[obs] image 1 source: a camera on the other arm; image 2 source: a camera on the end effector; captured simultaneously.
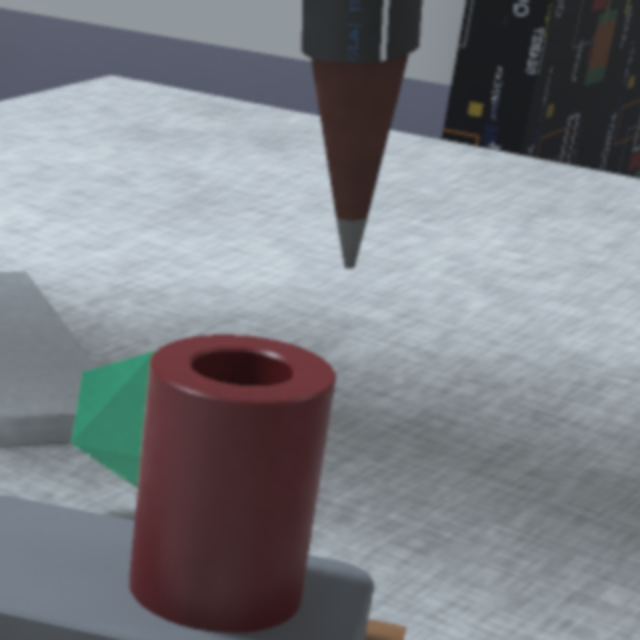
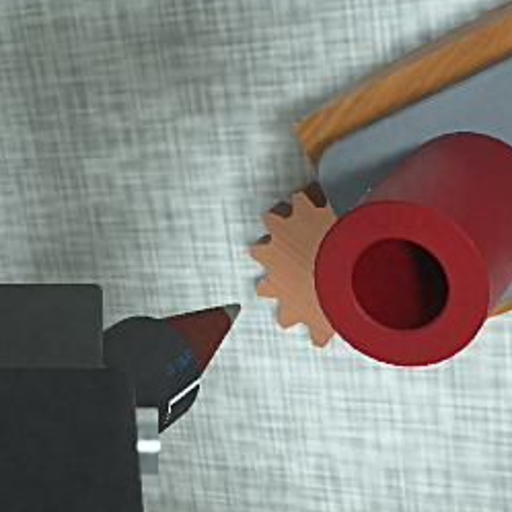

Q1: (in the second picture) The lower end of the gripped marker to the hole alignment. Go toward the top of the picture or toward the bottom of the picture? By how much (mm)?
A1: down, 1 mm

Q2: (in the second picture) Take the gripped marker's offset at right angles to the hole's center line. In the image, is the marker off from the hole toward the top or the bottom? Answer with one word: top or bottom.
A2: top

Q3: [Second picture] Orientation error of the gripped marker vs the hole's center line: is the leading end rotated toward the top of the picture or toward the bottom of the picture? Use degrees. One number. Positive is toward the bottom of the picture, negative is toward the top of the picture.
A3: 7

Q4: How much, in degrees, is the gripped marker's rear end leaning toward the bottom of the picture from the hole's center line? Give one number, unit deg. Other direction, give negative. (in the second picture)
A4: -7

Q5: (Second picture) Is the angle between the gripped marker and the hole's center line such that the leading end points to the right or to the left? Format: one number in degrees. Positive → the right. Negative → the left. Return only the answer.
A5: -1
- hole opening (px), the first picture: (242, 365)
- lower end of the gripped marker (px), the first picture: (349, 267)
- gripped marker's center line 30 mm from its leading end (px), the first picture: (359, 59)
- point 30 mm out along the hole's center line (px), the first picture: (266, 181)
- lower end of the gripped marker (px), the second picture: (237, 307)
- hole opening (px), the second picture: (397, 286)
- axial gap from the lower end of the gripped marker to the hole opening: 22 mm
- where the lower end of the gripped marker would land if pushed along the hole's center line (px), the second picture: (290, 259)
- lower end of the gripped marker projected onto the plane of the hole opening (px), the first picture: (327, 406)

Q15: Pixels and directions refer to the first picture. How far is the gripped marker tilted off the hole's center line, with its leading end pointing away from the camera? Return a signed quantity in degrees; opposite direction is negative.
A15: 4

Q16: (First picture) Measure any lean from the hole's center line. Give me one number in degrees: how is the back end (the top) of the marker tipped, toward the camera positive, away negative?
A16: +4°

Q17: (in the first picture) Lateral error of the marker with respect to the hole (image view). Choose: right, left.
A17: Right

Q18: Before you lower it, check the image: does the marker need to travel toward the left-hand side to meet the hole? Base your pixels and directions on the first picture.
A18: Yes
